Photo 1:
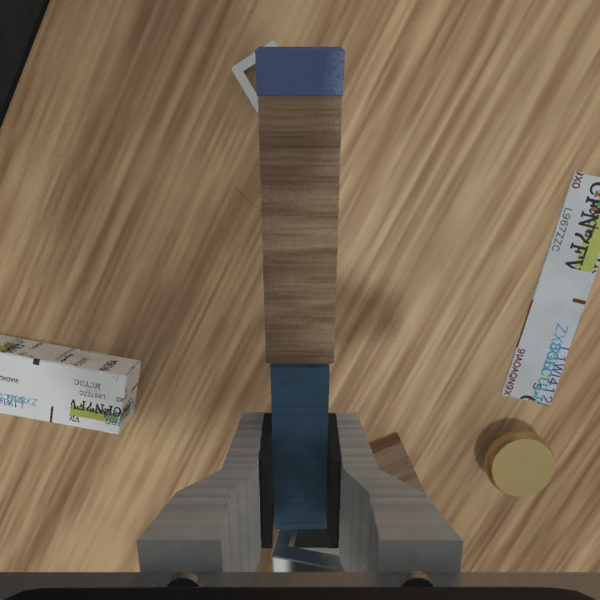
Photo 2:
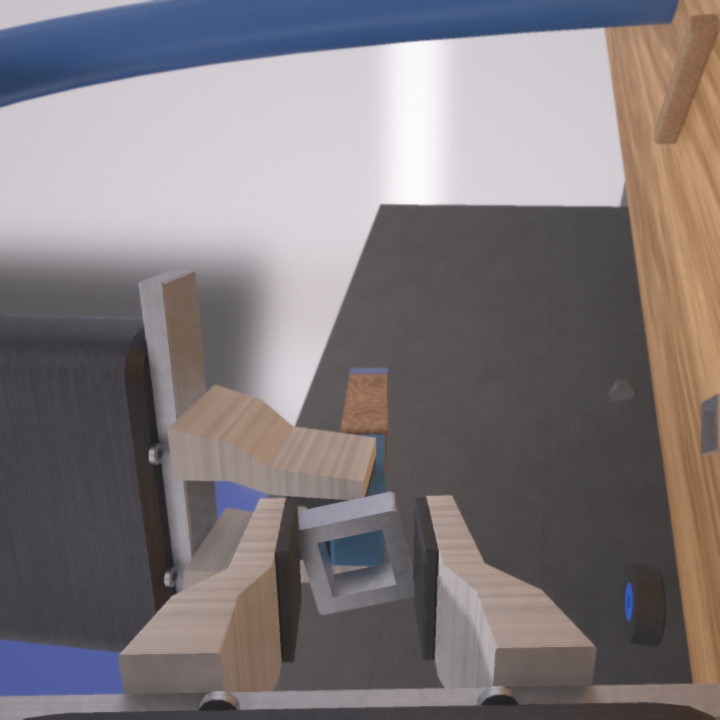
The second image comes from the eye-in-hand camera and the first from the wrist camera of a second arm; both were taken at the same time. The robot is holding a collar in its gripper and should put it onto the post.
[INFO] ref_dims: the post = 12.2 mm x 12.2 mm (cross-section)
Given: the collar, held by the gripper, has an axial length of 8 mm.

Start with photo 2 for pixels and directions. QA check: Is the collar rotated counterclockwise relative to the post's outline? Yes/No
Yes
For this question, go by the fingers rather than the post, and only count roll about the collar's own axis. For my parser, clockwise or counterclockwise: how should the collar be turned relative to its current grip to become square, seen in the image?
clockwise
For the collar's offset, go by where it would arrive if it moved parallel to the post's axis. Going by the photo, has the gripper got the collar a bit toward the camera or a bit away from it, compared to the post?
A bit toward the camera, 5 mm.
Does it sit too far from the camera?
No.
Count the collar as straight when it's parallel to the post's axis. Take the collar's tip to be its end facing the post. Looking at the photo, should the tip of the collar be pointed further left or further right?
It should be pointed further right.
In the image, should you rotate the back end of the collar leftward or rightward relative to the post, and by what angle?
Leftward, 3°
